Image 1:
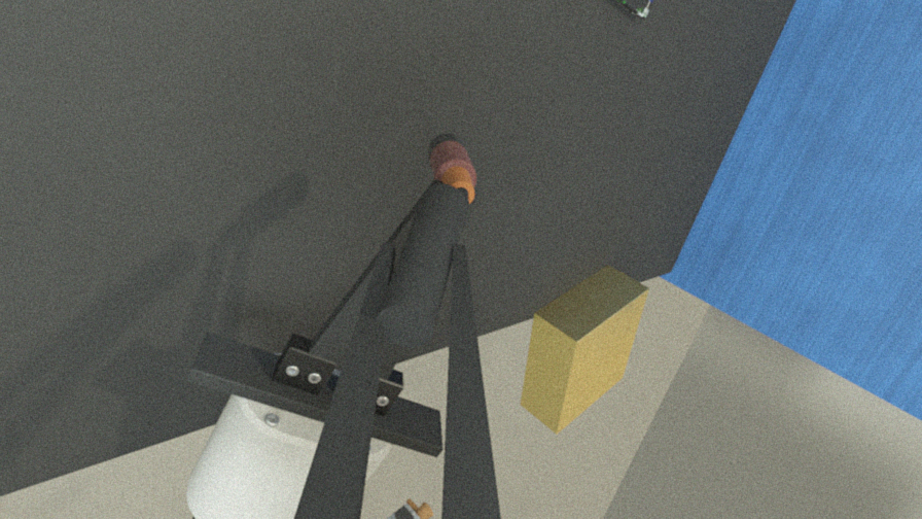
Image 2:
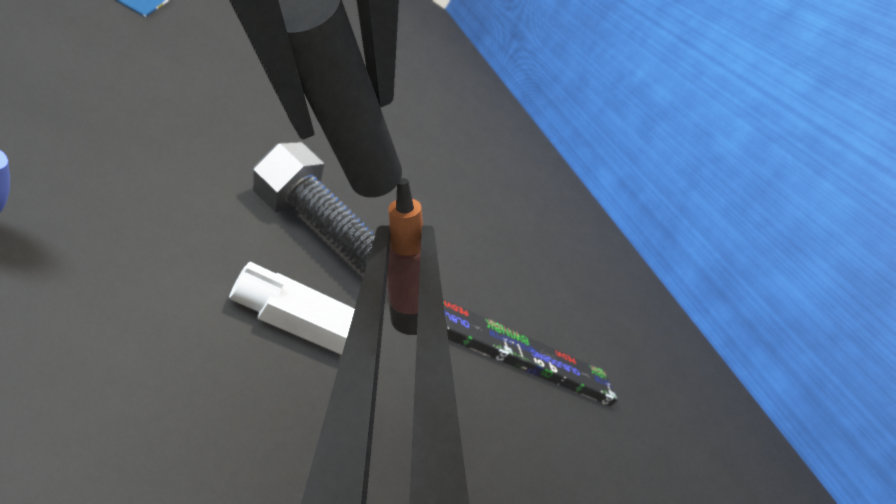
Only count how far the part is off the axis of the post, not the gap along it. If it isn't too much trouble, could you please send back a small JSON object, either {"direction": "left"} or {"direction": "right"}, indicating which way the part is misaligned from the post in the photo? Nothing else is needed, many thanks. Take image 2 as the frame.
{"direction": "left"}

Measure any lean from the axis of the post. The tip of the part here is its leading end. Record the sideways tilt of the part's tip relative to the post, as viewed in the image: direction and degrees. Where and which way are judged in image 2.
Right, 10°

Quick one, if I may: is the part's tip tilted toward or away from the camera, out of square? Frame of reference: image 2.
Away

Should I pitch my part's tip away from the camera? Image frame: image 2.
No.

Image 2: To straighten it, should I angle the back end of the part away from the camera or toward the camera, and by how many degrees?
Away from the camera, 18 degrees
